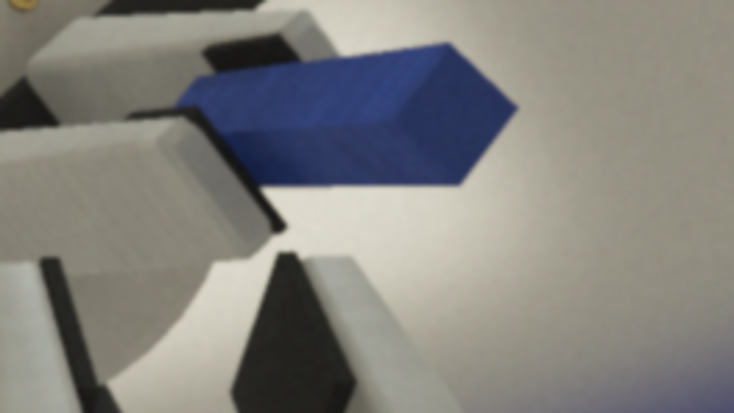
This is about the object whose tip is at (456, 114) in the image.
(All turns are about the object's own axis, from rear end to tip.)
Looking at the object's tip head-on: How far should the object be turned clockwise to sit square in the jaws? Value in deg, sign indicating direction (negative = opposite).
10.8
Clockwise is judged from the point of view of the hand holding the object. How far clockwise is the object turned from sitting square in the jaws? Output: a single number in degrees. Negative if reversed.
10.8
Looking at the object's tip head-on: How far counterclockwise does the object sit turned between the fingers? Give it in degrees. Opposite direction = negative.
10.8
